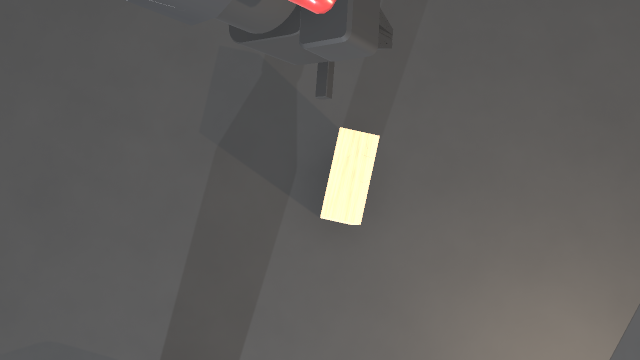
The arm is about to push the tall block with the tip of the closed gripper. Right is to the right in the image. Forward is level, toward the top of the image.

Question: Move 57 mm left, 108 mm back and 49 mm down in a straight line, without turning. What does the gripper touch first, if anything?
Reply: Nothing
